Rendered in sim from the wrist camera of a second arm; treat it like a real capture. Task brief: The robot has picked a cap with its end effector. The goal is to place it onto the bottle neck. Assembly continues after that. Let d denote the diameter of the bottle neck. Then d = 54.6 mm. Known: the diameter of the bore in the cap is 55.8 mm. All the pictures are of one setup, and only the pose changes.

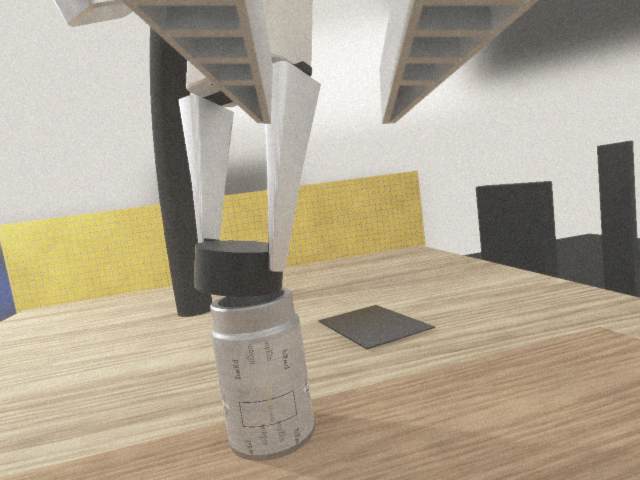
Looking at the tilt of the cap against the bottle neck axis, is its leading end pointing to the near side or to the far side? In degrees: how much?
far side, 2°
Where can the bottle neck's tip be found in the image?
x=251, y=297

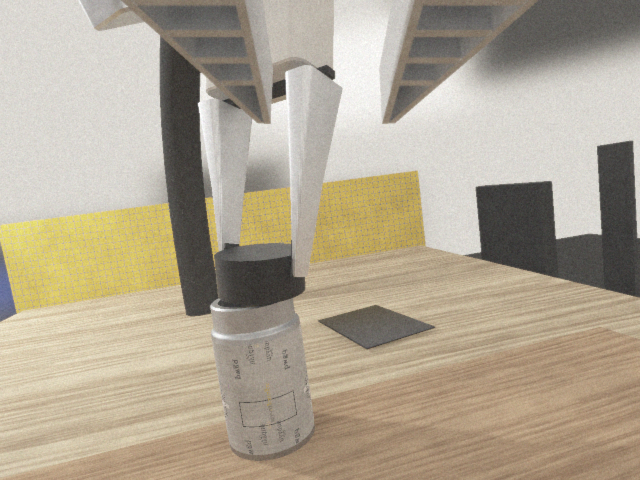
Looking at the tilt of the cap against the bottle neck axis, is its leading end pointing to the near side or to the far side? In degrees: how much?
far side, 4°
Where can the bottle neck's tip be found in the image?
x=251, y=297

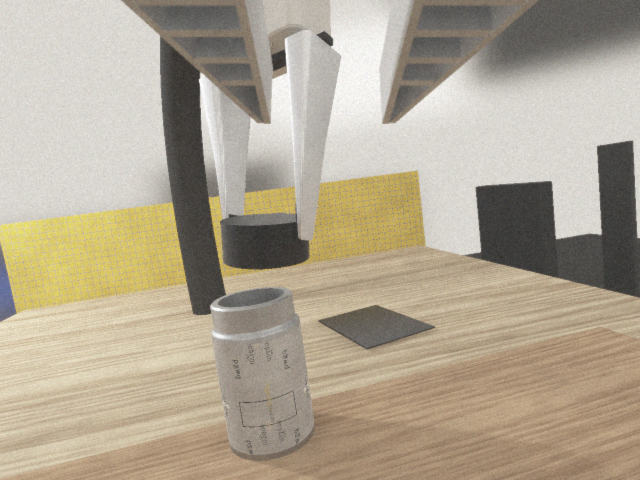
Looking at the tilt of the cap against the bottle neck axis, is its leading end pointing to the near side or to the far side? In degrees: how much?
far side, 5°
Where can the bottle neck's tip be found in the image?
x=251, y=297

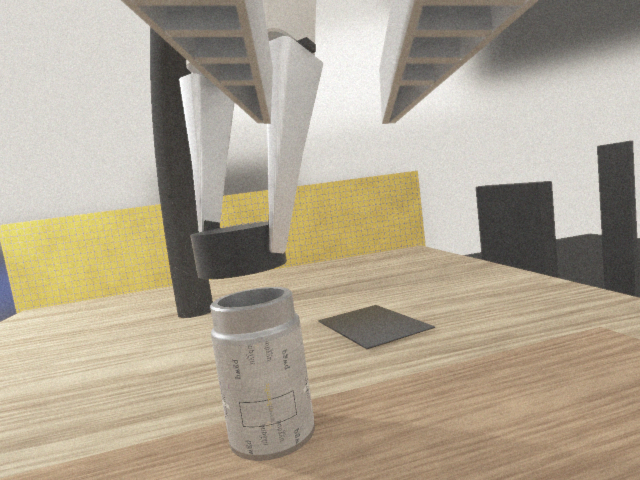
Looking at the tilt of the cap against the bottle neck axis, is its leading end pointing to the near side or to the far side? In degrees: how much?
0°
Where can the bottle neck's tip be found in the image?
x=251, y=297

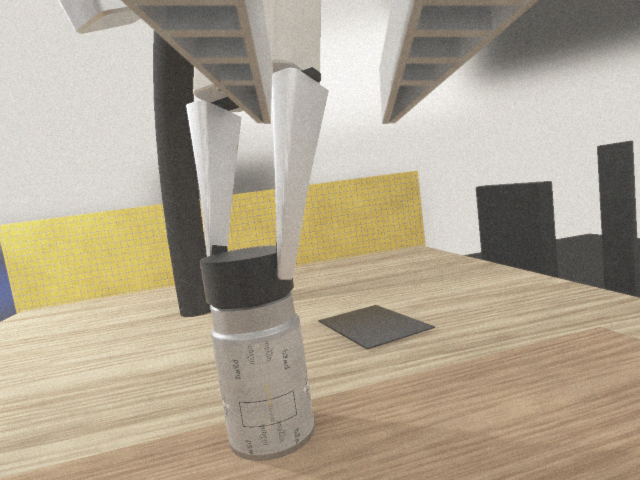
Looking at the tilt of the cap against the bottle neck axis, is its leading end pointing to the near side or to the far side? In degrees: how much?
0°
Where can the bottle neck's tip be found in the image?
x=251, y=297
